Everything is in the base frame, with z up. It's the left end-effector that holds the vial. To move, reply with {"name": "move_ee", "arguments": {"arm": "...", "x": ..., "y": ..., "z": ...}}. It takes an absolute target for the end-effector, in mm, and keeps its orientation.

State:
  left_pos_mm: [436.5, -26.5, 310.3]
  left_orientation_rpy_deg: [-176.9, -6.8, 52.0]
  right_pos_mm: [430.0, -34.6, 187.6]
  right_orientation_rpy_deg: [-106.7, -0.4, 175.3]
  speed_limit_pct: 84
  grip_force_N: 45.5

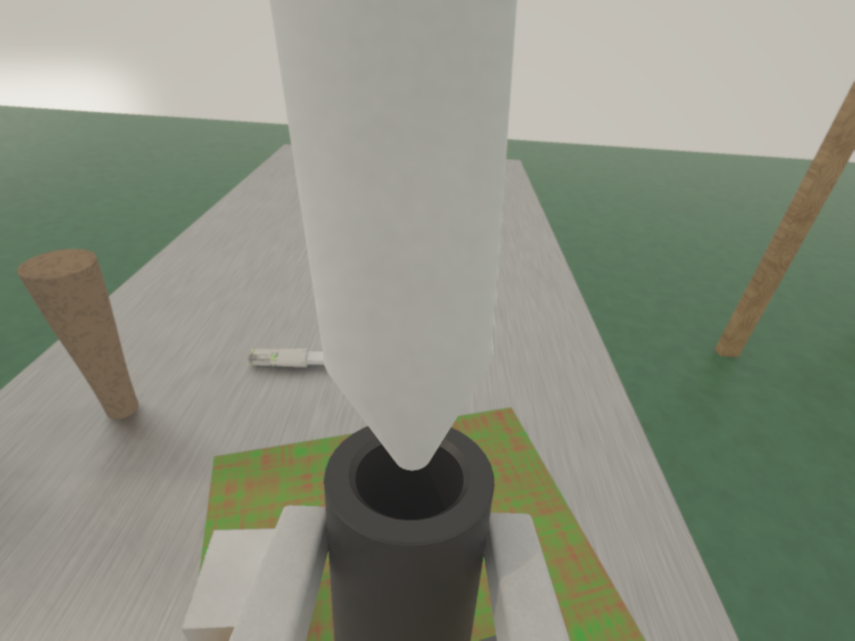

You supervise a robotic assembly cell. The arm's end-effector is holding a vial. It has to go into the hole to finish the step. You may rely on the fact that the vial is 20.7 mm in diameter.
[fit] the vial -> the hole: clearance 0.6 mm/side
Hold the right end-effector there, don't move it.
{"name": "move_ee", "arguments": {"arm": "right", "x": 430.0, "y": -34.6, "z": 187.6}}
